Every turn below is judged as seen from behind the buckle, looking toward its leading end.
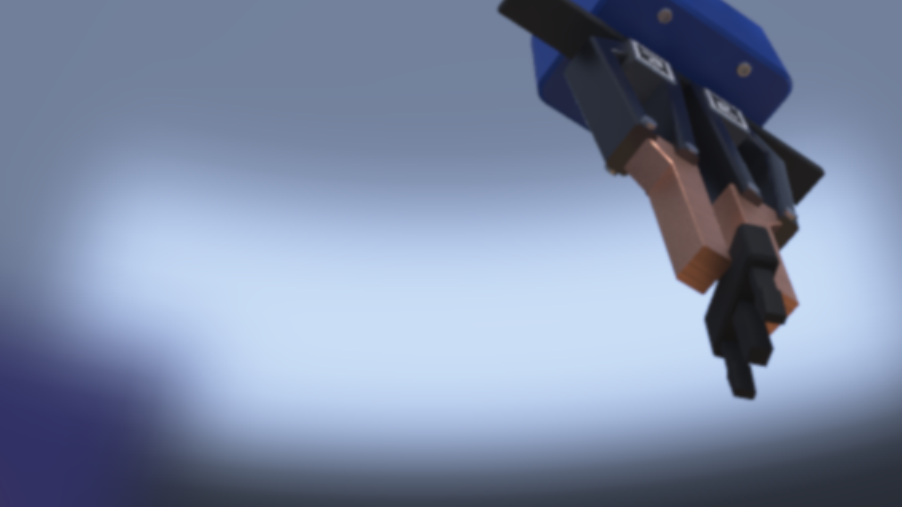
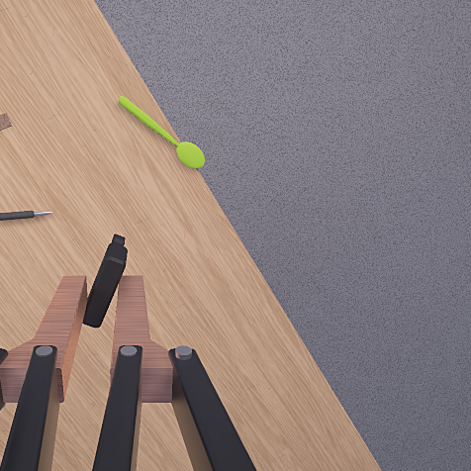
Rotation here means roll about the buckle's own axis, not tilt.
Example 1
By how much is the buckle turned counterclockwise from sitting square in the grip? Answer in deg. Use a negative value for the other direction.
-22

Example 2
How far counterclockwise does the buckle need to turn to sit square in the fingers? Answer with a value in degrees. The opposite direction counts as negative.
22
